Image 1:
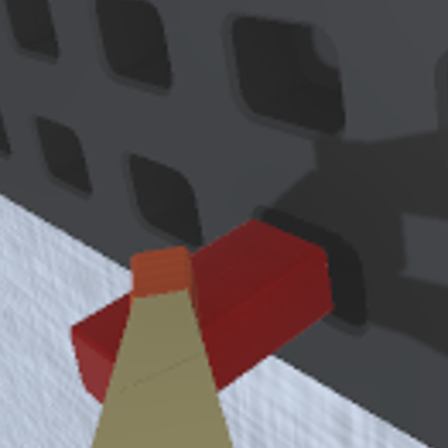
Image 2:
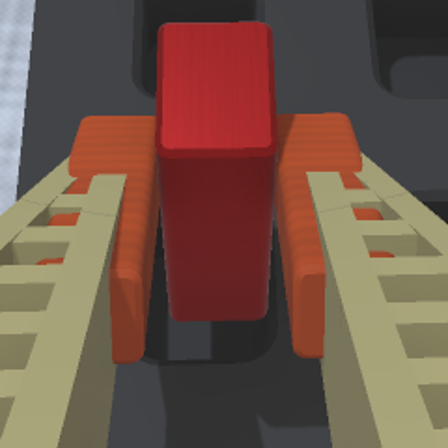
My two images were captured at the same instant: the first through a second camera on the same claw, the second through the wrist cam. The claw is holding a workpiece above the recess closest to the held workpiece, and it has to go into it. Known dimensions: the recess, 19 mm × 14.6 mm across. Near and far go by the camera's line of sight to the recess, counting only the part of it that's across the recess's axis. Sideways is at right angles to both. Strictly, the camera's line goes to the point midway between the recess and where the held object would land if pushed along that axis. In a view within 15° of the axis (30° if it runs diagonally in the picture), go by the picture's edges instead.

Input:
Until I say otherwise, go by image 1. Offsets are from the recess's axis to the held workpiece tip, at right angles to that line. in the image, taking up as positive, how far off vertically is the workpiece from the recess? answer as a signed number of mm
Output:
+1.9 mm
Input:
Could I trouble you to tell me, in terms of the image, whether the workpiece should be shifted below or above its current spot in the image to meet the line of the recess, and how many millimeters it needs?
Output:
Below, 1.9 mm
